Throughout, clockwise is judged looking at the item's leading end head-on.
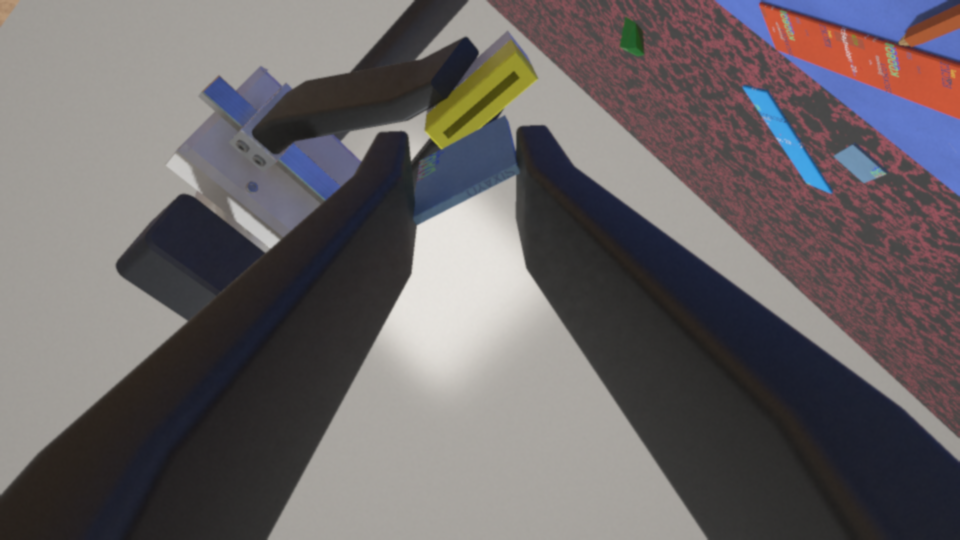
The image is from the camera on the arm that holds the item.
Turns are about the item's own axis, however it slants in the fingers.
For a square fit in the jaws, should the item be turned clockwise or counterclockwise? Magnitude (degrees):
counterclockwise, 27 deg
